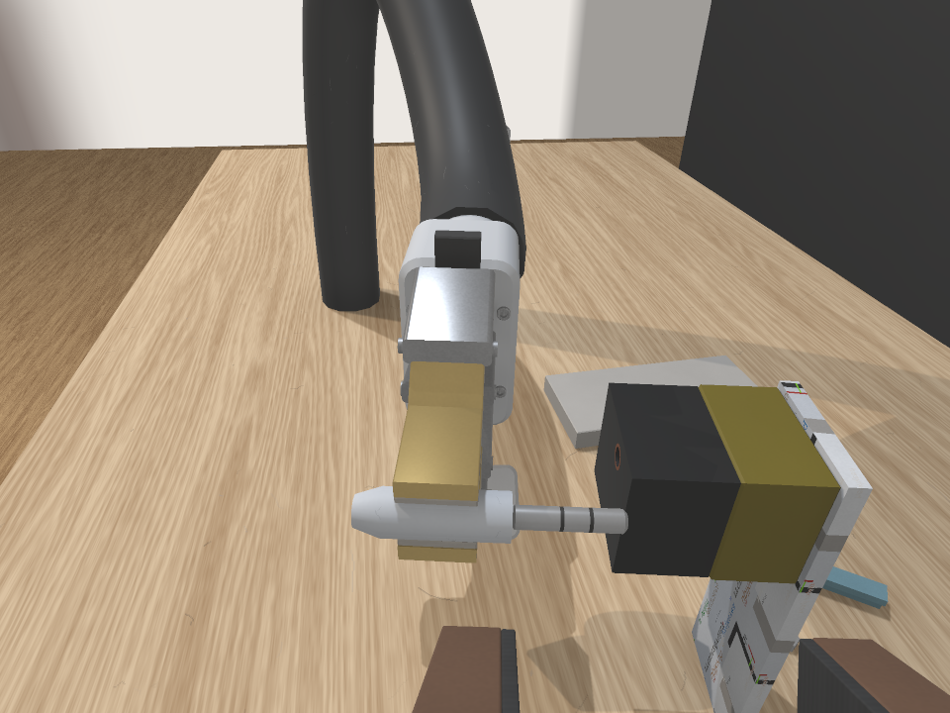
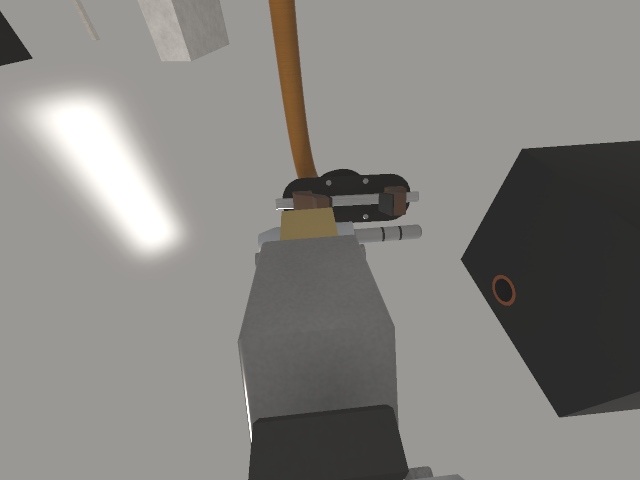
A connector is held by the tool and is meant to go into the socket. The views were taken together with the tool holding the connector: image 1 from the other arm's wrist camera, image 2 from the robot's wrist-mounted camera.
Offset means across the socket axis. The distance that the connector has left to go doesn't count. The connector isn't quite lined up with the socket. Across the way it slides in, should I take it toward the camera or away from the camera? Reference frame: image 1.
away
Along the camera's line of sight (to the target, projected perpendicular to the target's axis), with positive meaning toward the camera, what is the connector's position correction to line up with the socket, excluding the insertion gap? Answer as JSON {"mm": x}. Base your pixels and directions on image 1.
{"mm": -39.3}
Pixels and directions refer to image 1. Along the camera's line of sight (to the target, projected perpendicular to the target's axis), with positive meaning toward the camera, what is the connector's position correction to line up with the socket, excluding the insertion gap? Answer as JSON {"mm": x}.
{"mm": -39.3}
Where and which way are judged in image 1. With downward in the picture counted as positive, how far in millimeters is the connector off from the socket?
+18.3 mm
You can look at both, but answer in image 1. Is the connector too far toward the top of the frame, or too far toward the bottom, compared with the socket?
Too far toward the bottom
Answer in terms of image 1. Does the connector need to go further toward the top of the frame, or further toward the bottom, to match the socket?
Further toward the top
